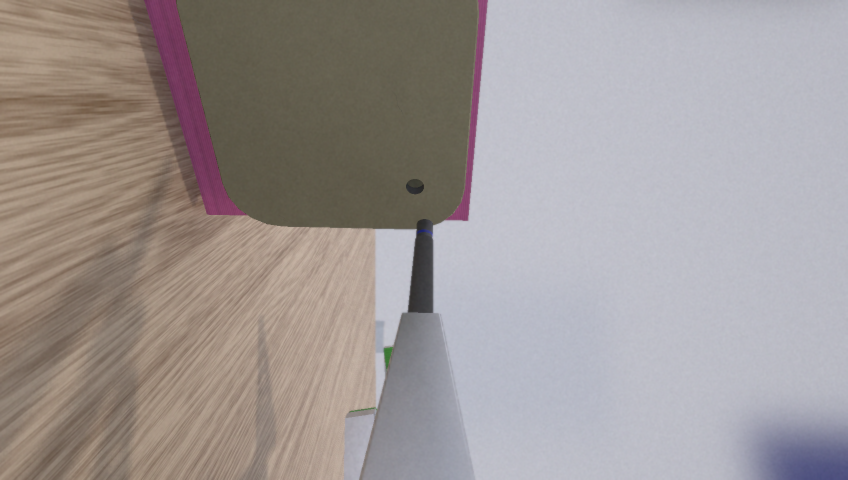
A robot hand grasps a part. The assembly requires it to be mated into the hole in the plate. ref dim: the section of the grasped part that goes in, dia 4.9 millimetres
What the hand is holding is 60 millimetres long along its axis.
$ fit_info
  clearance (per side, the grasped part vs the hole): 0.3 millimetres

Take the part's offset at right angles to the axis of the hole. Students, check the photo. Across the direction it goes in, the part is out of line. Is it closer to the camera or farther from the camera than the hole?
Farther

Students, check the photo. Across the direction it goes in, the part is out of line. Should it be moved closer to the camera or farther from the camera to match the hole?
Closer

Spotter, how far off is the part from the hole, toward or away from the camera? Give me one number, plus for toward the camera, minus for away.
-7 mm

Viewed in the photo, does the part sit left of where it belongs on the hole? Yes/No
No

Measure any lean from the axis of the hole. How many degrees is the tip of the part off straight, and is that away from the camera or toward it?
18°, toward the camera

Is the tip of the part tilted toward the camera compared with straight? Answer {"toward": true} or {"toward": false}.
{"toward": true}
